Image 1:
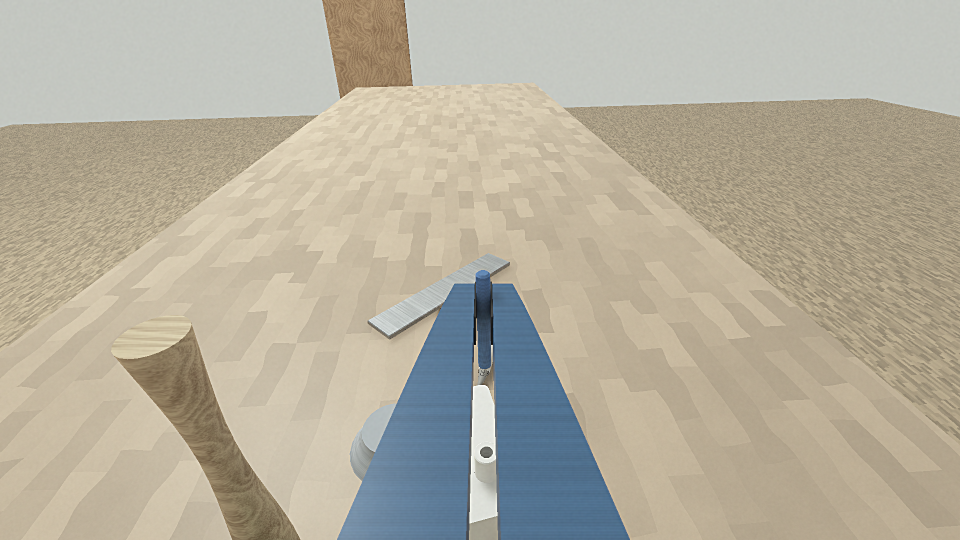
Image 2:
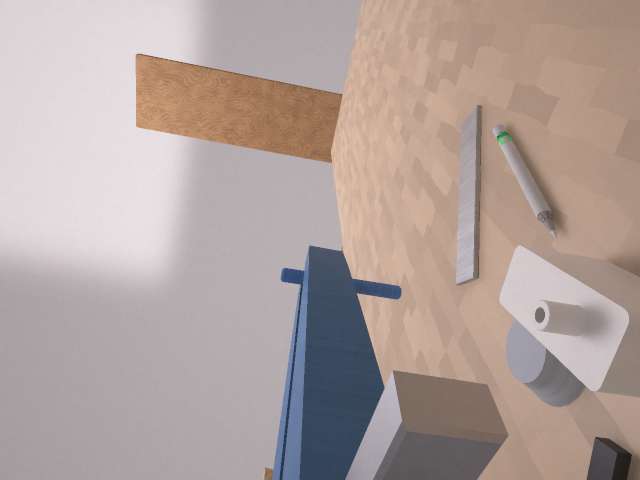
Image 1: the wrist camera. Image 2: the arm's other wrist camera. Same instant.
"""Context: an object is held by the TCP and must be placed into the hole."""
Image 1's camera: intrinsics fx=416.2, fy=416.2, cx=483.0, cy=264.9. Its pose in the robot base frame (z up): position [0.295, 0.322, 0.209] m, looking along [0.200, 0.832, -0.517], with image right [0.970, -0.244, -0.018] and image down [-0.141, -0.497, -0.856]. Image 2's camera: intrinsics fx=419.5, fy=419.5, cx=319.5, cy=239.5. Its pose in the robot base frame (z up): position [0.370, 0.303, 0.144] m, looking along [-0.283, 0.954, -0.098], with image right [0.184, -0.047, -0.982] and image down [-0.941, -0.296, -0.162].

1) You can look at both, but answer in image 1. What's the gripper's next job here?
It's lined up and straight, so push it straight in.
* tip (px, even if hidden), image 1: (484, 365)
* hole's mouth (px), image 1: (486, 452)
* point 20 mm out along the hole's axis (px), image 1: (485, 420)
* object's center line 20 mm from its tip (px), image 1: (483, 321)
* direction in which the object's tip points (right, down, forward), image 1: [0.02, 0.86, 0.52]
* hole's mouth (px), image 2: (539, 315)
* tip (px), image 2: (399, 293)
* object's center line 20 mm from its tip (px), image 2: (340, 283)
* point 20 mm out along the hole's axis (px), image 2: (483, 306)
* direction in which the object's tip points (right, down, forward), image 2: [0.98, 0.16, 0.10]
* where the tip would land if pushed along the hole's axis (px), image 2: (539, 314)
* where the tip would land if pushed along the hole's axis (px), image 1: (486, 451)
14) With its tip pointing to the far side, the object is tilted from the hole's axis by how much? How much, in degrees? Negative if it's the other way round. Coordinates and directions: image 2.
0
